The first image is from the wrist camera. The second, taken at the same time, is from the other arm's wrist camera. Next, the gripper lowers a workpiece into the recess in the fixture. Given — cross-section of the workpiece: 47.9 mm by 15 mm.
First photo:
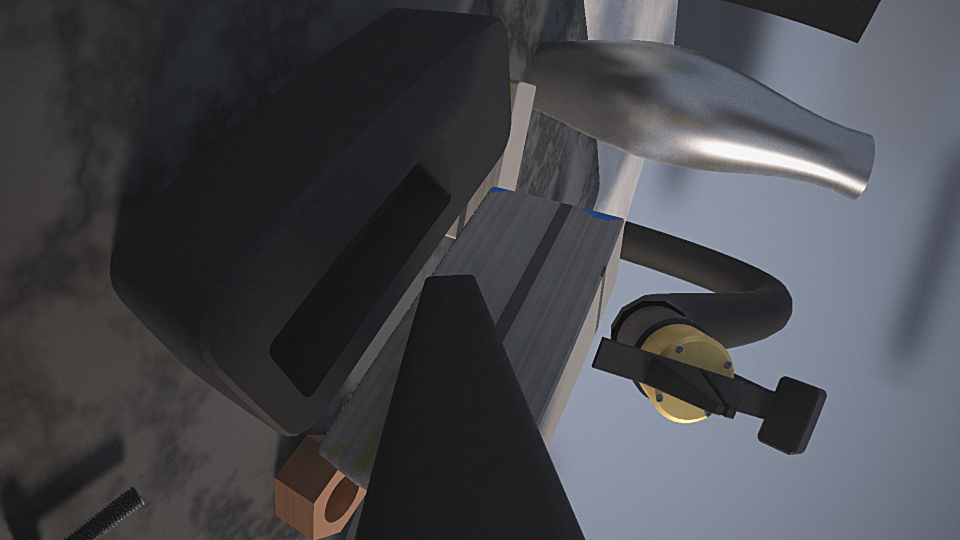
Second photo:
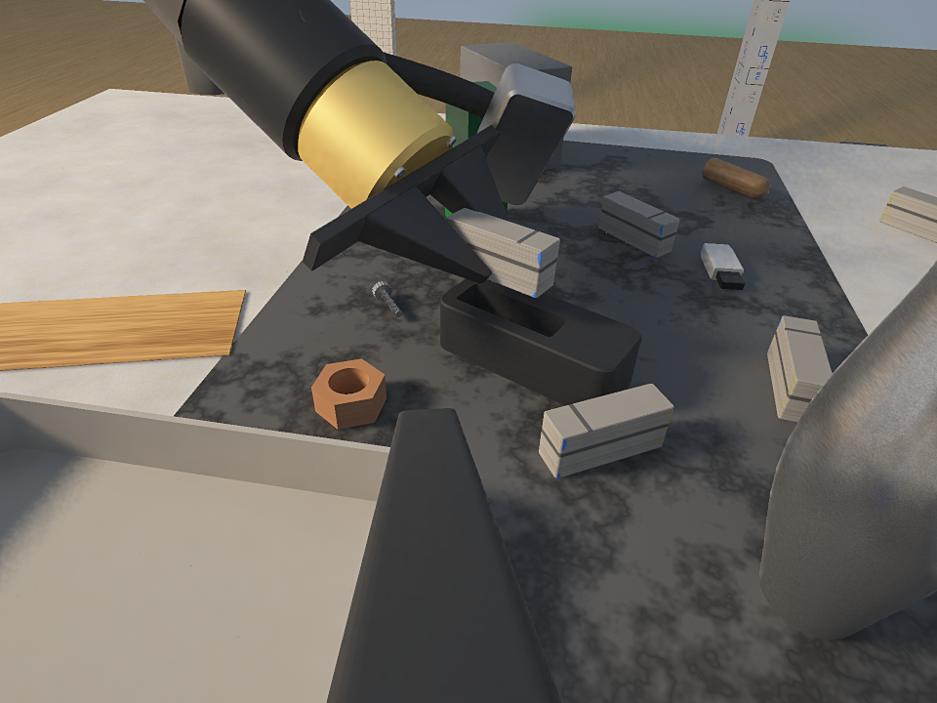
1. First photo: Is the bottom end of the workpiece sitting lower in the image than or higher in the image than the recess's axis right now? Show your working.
Leading end at [427, 326], recess at [377, 258]
Gap along the axis ≈ 14.6 mm
Pushed straight in, it lands at [347, 293]
Its miss has a component of 43.7 px down in the image
Scale that way ≈ 6.23 px/mm
Offset = 43.7 / 6.23 = 7.0 mm
Answer: Lower
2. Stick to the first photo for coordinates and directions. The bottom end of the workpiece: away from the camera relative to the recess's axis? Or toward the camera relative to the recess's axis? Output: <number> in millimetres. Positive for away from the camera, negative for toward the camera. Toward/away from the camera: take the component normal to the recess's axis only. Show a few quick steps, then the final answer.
The first photo: leading end at [427, 326], recess at [377, 258]
The second photo: leading end at [497, 273], recess at [510, 309]
Let g be the gap along the axis, d the offset away from the first photo's camera, and s the offset downward in the first photo
s ≈ 7.0 mm
In the first photo it looks 10.0 mm out along the axis: 0.86 g + 0.51 d - 0.03 s = 10.0
In the second photo it looks 14.8 mm out along the axis: 0.83 g - 0.55 d + 0.01 s = 14.8
Solving: g = 14.6 mm, d = -4.7 mm
Answer: -4.7
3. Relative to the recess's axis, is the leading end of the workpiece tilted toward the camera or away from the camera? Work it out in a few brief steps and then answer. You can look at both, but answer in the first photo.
Leading end at [427, 326]
20 mm back along its center line: [558, 373]
If it were straight, that would be at [558, 377]
The difference has a component of 0.8 px toward the camera
At about 0.91 px/mm, that's 0.8 / 0.91 = 0.9 mm
Its rear end leans asin(0.9 / 20) = 3° that way, so its leading end points away from the camera
Answer: Away
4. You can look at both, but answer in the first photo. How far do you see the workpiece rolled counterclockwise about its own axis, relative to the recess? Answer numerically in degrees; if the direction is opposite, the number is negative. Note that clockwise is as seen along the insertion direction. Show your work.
Across its leading end, its midline runs from [336, 469] to [497, 216]
Matched to the recess, that would run from [337, 469] to [497, 216]
So it's rolled about 0°
Answer: 0
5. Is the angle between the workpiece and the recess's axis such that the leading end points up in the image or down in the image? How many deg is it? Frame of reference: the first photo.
1 deg down
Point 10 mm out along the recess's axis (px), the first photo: [428, 277]
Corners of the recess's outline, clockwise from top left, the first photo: [443, 133], [452, 198], [308, 401], [265, 350]
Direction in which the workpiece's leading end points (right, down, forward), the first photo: [-0.89, -0.27, 0.36]
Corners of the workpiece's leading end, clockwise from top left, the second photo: [443, 262], [463, 251], [554, 285], [536, 299]
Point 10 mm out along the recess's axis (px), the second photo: [512, 289]
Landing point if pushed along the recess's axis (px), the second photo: [495, 301]
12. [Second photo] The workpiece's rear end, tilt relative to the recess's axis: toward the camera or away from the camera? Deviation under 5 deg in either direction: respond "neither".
neither
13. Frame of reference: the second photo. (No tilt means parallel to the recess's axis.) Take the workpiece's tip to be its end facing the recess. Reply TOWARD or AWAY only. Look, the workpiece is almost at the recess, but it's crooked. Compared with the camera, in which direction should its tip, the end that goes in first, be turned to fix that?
AWAY
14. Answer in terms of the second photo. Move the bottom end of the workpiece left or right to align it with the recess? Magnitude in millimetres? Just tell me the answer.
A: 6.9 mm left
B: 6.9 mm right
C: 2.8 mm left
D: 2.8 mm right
B
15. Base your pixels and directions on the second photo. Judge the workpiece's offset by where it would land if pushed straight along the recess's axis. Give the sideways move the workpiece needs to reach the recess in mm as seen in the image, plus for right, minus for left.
+6.9 mm
